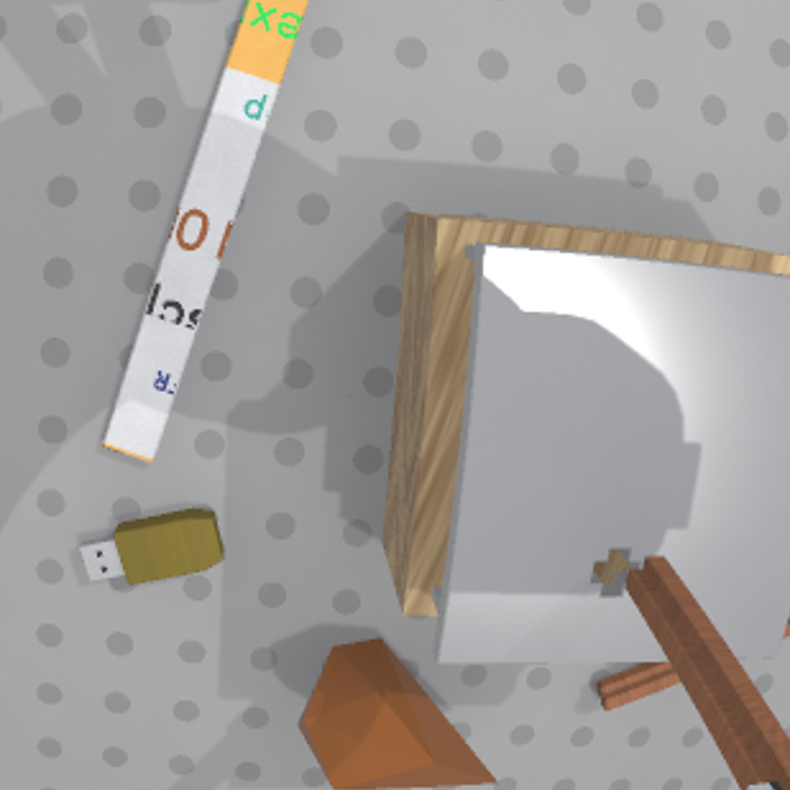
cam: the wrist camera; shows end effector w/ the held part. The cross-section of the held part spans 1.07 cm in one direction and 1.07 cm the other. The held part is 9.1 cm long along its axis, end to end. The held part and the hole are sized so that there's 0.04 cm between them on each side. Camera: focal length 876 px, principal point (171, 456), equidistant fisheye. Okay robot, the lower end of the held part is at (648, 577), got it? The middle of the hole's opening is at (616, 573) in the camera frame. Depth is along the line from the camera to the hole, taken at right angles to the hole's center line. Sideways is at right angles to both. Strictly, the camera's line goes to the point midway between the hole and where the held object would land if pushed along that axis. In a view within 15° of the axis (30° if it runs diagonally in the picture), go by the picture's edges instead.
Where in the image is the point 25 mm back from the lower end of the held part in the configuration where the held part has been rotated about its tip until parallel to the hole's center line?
(696, 634)

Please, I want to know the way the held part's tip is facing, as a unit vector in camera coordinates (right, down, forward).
[0.11, -0.39, 0.91]

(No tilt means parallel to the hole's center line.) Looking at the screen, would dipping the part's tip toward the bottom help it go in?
Yes

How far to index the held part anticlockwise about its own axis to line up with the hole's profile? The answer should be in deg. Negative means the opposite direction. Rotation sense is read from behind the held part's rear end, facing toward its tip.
0.0

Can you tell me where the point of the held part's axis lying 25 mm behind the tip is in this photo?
(692, 643)

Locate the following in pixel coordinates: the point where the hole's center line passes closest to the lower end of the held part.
(632, 593)

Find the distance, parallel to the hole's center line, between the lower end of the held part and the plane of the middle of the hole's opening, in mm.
10.0 mm

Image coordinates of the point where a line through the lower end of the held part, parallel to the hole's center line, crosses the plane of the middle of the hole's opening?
(631, 557)
